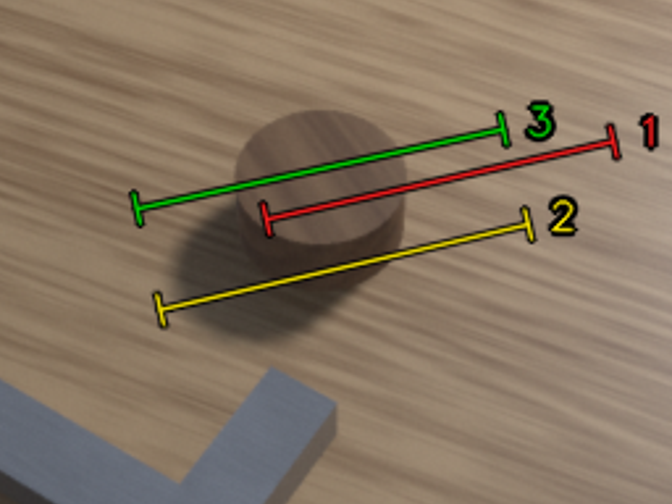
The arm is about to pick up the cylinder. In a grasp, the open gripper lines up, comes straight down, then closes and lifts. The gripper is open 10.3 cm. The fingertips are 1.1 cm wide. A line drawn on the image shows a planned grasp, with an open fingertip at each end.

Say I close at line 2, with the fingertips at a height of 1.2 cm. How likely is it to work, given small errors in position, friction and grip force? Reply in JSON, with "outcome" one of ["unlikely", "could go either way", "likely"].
{"outcome": "unlikely"}
